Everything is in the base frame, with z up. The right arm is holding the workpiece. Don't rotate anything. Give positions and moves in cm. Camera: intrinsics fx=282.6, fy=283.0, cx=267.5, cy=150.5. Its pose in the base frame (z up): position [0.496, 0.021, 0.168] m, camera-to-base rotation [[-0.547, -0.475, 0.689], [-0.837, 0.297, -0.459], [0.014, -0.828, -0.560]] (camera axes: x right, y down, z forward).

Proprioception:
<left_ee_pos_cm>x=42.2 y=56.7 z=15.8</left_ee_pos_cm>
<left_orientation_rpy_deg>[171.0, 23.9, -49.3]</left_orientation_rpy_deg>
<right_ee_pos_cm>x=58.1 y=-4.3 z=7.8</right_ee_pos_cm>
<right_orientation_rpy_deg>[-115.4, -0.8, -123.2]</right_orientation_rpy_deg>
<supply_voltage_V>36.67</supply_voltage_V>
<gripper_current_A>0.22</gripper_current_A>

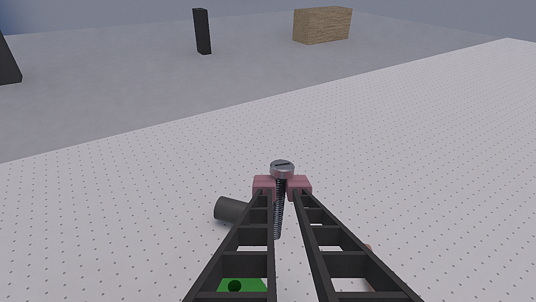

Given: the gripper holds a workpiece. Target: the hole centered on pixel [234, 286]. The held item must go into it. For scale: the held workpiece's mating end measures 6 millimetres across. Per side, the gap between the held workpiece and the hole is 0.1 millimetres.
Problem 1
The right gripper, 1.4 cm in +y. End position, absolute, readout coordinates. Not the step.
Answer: x=58.1 y=-2.9 z=7.8
